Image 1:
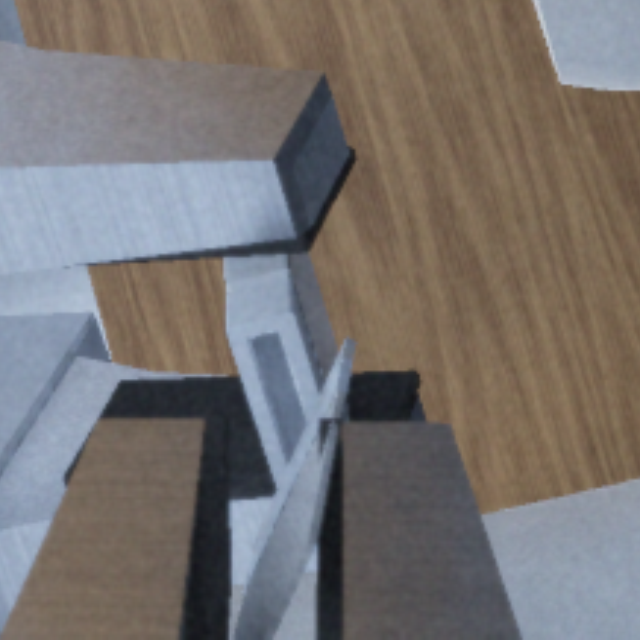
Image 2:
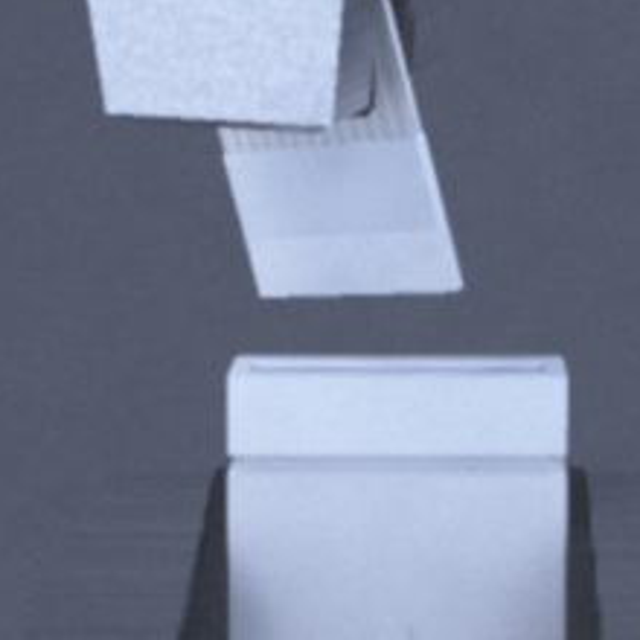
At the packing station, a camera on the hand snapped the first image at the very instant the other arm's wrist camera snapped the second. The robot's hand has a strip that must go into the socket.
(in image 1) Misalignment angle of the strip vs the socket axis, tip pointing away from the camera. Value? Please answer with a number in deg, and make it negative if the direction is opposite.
13

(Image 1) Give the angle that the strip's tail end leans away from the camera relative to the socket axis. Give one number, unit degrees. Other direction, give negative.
-13

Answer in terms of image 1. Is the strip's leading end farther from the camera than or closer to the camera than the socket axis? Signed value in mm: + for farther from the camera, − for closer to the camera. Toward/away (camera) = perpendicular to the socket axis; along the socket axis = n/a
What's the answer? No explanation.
-2.8

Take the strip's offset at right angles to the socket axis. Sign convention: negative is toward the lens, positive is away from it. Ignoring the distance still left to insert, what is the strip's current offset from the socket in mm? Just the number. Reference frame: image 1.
-2.8

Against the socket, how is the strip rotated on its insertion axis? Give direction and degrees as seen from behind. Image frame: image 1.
Clockwise 38°

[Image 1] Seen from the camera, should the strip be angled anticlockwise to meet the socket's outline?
Yes

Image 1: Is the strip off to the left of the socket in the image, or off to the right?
It's off to the right.

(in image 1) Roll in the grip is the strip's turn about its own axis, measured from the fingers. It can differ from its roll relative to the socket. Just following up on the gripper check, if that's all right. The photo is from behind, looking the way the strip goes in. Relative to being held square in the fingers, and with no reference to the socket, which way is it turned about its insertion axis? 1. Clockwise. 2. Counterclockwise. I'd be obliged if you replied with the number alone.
1

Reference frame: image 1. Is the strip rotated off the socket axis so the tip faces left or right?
Right

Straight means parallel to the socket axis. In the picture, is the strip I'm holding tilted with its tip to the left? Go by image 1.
No

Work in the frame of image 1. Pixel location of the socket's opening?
(295, 435)

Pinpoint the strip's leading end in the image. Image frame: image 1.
(306, 438)

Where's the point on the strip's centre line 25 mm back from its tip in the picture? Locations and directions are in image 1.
(270, 598)

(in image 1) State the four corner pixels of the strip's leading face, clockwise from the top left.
(346, 337), (356, 341), (267, 537), (257, 533)

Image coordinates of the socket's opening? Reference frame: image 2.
(398, 366)

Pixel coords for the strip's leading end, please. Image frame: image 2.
(358, 291)

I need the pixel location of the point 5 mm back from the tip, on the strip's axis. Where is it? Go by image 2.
(339, 218)

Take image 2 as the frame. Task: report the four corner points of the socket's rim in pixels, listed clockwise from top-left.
(257, 362), (539, 362), (541, 370), (254, 370)

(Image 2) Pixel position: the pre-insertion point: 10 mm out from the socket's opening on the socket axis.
(398, 210)

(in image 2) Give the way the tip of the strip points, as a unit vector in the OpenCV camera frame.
[0.24, 0.97, 0.09]

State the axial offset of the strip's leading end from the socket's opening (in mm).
4.5 mm

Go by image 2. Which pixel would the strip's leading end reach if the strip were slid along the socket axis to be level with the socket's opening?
(358, 361)

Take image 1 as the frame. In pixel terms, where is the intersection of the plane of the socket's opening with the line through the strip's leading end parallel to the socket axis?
(303, 403)

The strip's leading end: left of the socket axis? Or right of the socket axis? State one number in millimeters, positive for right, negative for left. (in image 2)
-2.6

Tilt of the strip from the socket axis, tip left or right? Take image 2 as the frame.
Right

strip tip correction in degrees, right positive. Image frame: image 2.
-14
